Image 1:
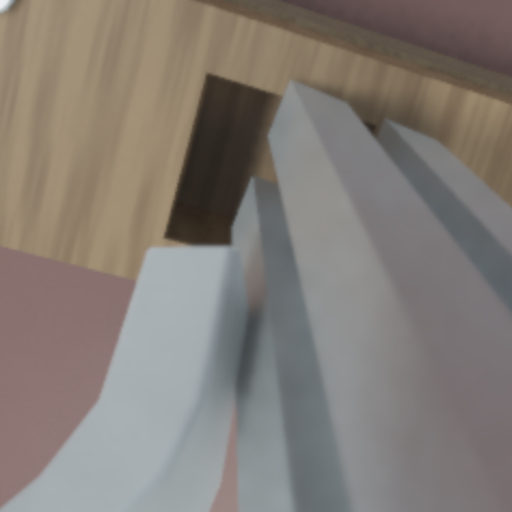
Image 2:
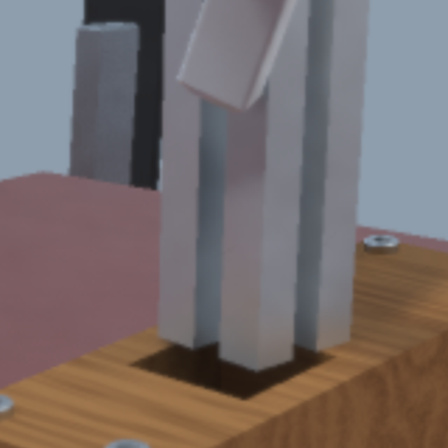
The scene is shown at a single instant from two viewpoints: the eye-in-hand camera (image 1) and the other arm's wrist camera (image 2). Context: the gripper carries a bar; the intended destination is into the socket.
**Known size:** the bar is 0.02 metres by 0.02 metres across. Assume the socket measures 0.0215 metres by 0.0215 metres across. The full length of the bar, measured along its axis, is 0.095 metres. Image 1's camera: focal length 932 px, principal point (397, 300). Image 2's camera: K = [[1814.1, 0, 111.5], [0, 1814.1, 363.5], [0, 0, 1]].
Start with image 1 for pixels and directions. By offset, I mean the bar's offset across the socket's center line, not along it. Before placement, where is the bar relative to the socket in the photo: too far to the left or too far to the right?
It's too far to the right.

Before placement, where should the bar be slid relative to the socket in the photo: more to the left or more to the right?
It should be slid more to the left.

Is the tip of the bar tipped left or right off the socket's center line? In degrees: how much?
2.2° left

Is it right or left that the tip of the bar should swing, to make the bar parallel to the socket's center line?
Right

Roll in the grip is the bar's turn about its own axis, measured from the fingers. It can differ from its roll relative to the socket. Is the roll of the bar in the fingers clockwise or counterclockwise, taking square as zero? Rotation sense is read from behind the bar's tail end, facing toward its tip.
Clockwise

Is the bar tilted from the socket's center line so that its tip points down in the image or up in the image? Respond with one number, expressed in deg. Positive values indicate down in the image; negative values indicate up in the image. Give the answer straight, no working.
-1.1

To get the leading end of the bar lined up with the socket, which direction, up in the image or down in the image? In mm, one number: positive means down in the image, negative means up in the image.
0

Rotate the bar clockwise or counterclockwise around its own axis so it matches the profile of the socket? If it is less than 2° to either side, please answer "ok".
Counterclockwise

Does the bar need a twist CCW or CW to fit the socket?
It needs a 5.3° twist CCW.
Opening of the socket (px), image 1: (269, 182)
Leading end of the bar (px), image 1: (335, 184)
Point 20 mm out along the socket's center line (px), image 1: (270, 222)
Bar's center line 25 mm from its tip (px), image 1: (361, 242)
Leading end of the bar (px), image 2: (253, 338)
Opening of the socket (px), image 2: (232, 360)
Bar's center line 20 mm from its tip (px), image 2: (258, 207)
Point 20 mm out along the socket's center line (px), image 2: (232, 227)
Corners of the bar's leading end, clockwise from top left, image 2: (158, 336), (250, 309), (349, 340), (257, 371)
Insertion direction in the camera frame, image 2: [0.02, 0.93, 0.36]
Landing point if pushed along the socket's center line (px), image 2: (253, 342)
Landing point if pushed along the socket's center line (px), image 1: (334, 183)
